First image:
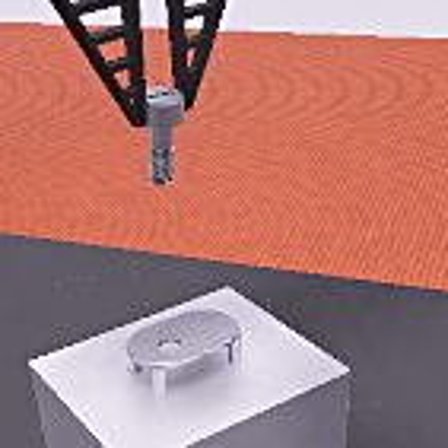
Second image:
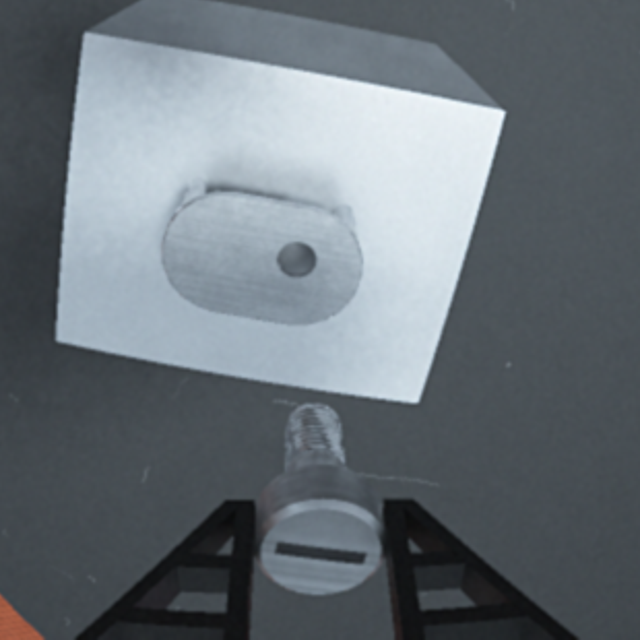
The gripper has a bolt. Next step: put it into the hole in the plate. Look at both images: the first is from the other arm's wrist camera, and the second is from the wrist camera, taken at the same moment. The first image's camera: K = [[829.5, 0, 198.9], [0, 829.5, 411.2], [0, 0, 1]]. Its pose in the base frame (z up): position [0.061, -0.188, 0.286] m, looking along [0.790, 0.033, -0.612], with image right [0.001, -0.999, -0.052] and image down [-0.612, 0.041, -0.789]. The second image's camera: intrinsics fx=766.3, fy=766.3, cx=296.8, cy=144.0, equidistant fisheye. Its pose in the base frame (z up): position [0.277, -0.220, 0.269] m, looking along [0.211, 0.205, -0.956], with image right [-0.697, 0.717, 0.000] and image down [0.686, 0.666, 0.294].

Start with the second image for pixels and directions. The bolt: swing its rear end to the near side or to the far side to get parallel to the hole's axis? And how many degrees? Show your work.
Tip at [313, 424]
20 mm back along its center line: [318, 509]
If it were straight, that would be at [315, 520]
The difference has a component of 11.1 px to the near side
At about 5.55 px/mm, that's 11.1 / 5.55 = 2.0 mm
Its rear end leans asin(2.0 / 20) = 6° that way, so its tip points to the far side
Answer: 6° to the far side

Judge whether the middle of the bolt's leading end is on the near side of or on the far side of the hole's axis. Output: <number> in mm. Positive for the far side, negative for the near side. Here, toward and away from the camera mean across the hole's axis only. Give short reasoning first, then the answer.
The second image: tip at [313, 424], hole at [296, 259]
The first image: tip at [161, 180], hole at [169, 344]
Let g be the gap along the axis, d the offset away from the second image's camera, and s the offset to the right in the second image
s ≈ 2.5 mm
In the second image it looks 24.3 mm out along the axis: 0.43 g + 0.9 d - 0.01 s = 24.3
In the first image it looks 54.3 mm out along the axis: 0.84 g + 0.41 d - 0.35 s = 54.3
Solving: g = 68.5 mm, d = -5.7 mm
Answer: -5.7
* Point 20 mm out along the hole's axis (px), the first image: [165, 299]
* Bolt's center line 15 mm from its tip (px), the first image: [160, 137]
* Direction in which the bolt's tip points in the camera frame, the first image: [-0.01, 0.74, 0.67]
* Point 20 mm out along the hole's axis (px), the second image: [296, 301]
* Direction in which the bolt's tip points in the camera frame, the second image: [-0.01, -0.20, 0.98]
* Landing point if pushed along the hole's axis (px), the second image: [307, 235]
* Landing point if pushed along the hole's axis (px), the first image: [176, 353]

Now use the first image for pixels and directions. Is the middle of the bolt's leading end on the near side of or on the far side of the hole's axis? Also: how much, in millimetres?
6.3 mm to the near side

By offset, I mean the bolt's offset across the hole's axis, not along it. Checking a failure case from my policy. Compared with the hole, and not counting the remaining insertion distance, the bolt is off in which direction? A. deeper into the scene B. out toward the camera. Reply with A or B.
B
